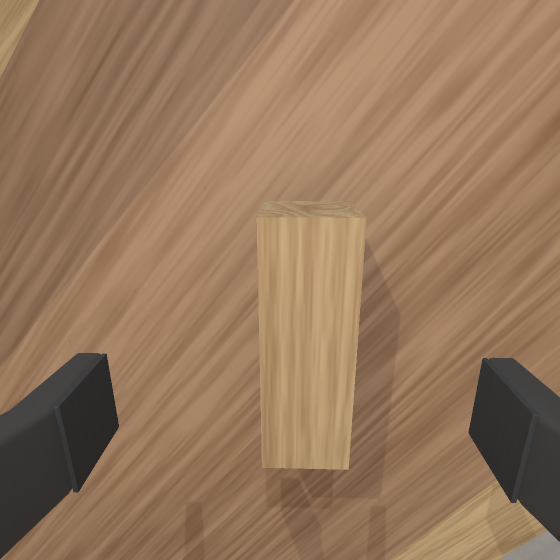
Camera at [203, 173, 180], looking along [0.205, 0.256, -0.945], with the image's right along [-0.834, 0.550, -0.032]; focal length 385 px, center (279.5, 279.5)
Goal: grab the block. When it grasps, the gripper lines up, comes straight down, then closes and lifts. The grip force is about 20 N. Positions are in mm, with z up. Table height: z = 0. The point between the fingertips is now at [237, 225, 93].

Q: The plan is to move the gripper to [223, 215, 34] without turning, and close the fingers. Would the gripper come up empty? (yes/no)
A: no

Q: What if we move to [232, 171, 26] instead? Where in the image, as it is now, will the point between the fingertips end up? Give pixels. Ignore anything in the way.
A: [230, 185]

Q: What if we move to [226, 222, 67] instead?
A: [318, 323]

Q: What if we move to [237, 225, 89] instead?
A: [291, 384]

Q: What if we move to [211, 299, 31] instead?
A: [429, 402]
